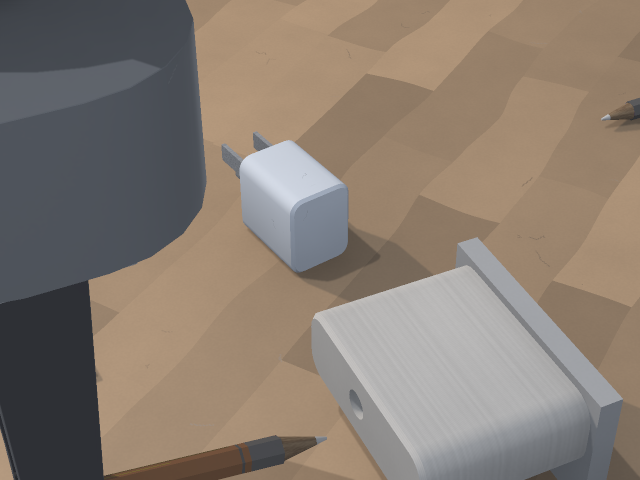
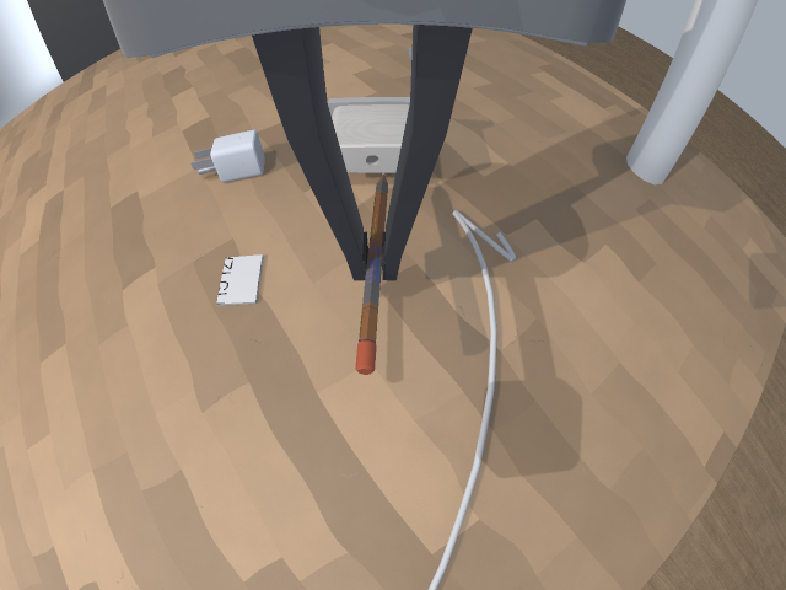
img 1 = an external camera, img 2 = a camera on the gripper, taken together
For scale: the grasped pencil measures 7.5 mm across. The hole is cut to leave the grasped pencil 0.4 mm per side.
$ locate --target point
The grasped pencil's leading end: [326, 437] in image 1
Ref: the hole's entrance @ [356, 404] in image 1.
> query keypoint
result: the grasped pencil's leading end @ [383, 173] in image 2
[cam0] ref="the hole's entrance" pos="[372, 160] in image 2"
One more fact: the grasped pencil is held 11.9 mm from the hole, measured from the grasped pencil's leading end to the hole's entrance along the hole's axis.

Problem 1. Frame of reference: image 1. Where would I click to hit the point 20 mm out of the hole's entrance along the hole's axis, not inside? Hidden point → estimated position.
[286, 428]

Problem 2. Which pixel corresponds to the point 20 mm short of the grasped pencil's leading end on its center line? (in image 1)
[252, 455]

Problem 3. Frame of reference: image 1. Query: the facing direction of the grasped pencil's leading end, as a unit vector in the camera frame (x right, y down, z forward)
[0.92, -0.17, 0.35]

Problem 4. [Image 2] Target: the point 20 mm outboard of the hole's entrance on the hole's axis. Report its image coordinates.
[371, 182]

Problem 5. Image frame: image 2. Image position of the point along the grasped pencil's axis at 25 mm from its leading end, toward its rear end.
[380, 199]

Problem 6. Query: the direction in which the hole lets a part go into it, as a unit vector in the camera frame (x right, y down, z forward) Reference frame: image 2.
[-0.01, -0.86, 0.51]

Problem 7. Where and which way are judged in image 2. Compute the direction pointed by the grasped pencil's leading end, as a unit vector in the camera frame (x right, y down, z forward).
[0.03, -0.81, 0.59]

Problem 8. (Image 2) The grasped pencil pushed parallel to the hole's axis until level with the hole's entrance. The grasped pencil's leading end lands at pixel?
[384, 160]

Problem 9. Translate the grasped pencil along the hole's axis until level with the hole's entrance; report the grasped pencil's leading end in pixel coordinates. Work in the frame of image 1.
[368, 423]

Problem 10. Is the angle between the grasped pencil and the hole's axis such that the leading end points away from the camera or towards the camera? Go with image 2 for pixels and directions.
away

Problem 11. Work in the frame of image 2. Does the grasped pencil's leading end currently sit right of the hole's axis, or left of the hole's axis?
right

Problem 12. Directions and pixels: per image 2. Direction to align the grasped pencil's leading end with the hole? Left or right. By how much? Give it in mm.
7 mm left

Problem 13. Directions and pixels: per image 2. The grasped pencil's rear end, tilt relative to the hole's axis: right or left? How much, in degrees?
3° left

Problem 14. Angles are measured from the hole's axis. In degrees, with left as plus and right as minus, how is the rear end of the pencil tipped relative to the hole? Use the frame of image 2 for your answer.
+3°
